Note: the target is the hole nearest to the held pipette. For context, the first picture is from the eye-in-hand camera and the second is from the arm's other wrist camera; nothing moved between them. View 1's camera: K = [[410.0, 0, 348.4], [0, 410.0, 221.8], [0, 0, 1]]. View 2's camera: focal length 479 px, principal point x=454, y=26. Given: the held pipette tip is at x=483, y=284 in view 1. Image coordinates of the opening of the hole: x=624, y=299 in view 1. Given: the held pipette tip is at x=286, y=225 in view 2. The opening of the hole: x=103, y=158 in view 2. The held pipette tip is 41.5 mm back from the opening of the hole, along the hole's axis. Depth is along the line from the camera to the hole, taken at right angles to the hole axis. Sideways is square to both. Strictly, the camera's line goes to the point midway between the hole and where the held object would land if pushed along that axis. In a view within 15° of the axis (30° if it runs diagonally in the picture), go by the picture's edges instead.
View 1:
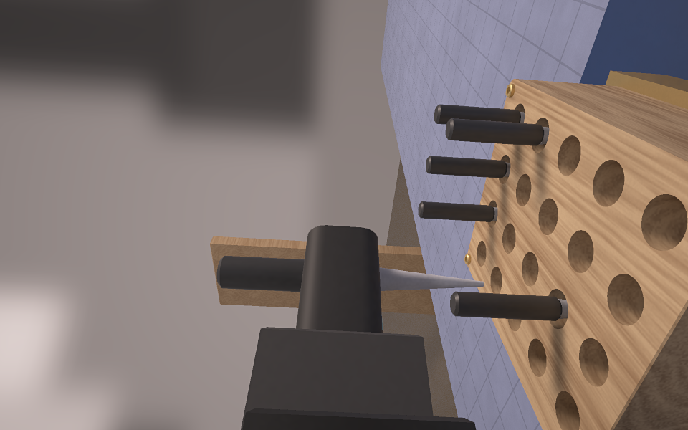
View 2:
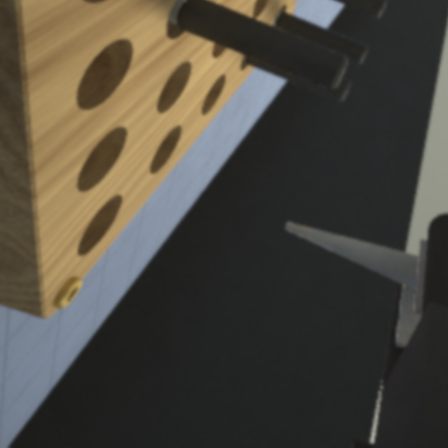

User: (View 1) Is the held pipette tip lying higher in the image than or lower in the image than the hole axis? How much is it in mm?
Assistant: higher, 2 mm
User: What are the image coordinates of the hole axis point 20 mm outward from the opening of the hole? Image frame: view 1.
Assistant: x=556, y=296
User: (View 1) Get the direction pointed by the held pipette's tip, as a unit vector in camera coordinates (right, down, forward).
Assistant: [1.00, 0.05, 0.04]
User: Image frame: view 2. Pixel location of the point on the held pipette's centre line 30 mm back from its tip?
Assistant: x=406, y=268
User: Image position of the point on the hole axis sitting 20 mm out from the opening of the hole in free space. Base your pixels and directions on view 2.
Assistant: x=193, y=191
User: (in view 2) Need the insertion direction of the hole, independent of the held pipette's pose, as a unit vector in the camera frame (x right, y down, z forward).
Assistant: [-0.91, -0.39, -0.11]
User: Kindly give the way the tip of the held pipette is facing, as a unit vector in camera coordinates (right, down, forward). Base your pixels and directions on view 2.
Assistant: [-0.92, -0.39, -0.11]
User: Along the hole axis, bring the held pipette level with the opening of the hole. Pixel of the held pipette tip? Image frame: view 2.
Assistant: x=107, y=160
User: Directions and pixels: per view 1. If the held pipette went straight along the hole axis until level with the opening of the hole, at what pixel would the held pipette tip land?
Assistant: x=624, y=291
